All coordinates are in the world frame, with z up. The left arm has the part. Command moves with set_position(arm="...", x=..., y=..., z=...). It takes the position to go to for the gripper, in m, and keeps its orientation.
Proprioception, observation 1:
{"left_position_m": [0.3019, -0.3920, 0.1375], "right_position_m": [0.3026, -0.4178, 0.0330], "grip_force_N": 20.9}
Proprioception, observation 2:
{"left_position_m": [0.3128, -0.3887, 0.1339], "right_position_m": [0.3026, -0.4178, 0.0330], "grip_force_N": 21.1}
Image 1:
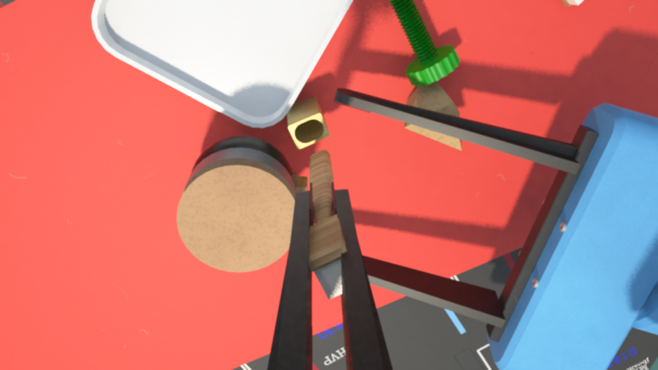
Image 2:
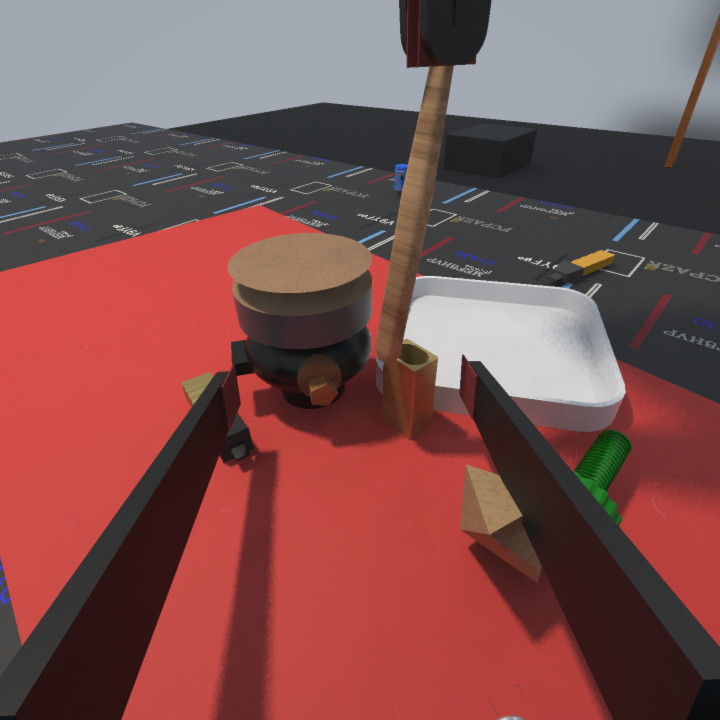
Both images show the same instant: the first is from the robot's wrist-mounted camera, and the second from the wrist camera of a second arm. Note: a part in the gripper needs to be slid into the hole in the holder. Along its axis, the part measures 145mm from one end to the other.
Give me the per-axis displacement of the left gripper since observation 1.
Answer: [0.0109, 0.0033, -0.0036]

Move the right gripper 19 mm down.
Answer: set_position(arm="right", x=0.3026, y=-0.4178, z=0.0140)
